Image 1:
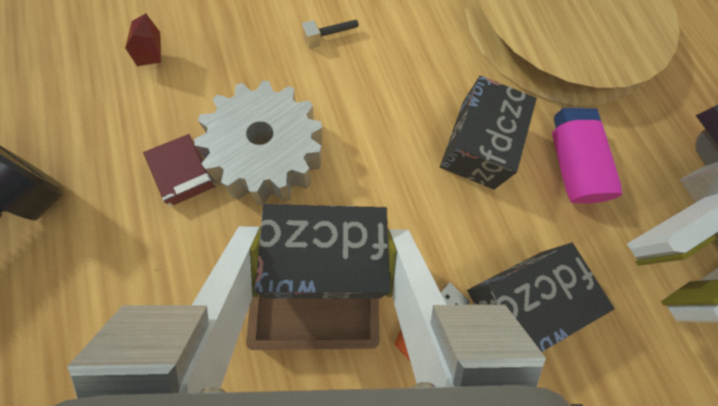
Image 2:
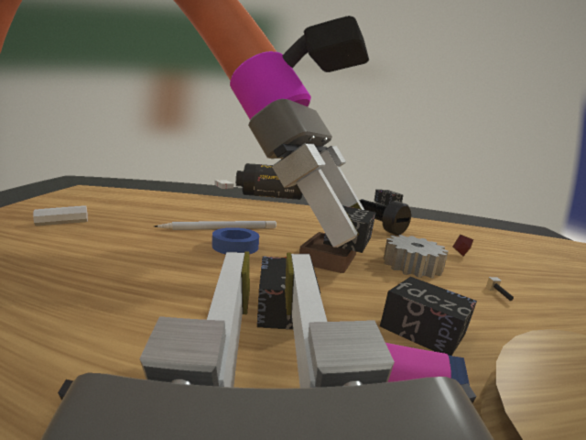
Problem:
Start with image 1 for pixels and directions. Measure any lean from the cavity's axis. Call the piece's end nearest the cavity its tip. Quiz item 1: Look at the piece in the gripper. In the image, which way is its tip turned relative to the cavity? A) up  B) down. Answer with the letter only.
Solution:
B
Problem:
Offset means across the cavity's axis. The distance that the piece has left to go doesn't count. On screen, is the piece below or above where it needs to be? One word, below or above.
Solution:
above
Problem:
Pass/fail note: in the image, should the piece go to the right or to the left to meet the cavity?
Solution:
To the left
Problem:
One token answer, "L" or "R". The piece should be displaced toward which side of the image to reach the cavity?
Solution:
L
